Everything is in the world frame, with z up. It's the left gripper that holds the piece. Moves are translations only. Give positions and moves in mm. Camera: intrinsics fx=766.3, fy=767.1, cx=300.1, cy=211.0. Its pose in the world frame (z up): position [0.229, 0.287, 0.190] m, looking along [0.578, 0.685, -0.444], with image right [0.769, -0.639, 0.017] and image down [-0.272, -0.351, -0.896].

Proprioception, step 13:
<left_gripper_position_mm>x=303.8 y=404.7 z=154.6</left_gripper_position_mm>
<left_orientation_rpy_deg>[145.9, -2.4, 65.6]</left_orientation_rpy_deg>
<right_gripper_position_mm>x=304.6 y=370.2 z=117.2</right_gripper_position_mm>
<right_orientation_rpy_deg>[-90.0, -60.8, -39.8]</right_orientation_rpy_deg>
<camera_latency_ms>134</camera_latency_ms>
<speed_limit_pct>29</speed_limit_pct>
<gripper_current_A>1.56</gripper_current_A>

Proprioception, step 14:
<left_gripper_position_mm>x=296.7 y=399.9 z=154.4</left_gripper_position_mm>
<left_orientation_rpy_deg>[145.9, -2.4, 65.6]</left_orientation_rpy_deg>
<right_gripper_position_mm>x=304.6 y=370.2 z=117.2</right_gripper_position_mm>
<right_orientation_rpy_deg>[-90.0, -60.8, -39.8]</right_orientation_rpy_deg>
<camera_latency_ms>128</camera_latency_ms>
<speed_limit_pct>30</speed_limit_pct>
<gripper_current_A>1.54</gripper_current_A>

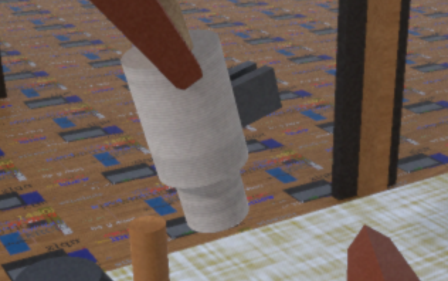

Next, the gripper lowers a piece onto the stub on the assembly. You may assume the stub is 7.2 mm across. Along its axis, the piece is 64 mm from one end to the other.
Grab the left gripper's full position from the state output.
x=296.7 y=399.9 z=154.4
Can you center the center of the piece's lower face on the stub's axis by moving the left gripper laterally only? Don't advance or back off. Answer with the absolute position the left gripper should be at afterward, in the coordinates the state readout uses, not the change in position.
x=285.8 y=408.5 z=154.4
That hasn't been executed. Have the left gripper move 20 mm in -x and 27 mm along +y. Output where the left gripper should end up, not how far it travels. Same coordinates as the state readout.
x=276.7 y=426.9 z=154.4
